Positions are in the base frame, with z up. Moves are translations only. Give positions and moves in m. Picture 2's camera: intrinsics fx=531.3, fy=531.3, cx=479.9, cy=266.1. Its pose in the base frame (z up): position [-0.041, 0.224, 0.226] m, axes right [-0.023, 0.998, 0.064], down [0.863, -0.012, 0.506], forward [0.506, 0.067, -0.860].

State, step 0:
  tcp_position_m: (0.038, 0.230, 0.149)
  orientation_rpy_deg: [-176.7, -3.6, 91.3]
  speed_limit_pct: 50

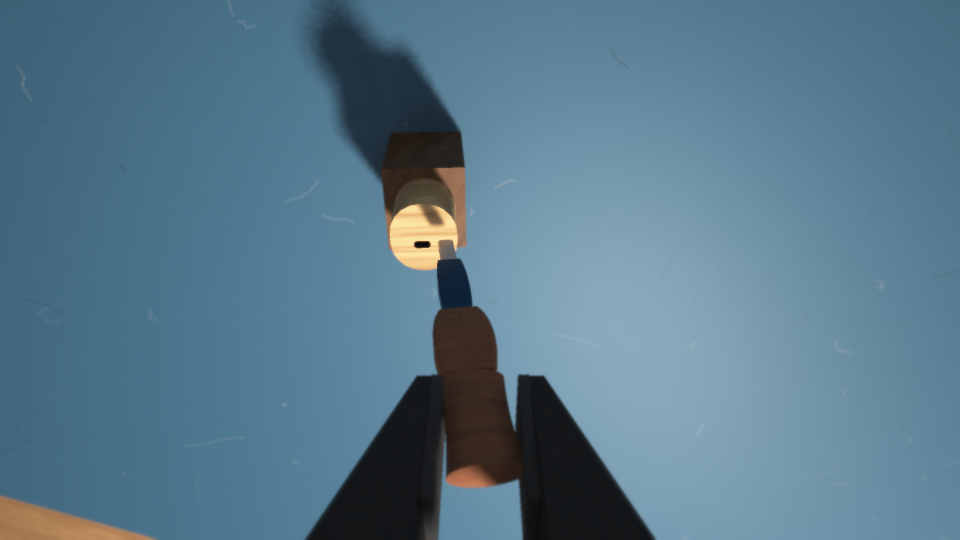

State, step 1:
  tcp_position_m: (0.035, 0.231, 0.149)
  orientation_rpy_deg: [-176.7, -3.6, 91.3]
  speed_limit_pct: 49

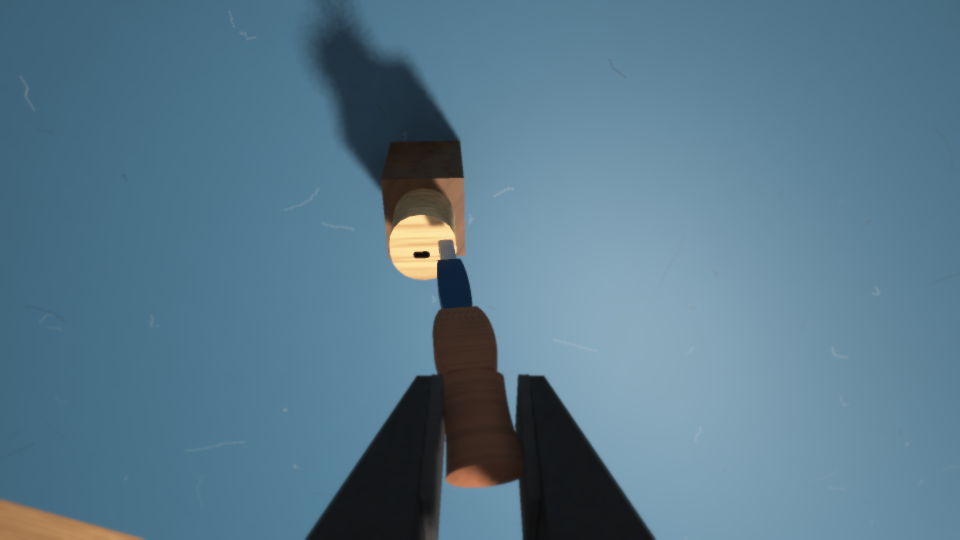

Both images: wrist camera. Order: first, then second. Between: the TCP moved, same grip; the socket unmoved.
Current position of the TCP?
(0.035, 0.231, 0.149)
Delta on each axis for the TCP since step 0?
(-0.003, 0.001, 0.000)
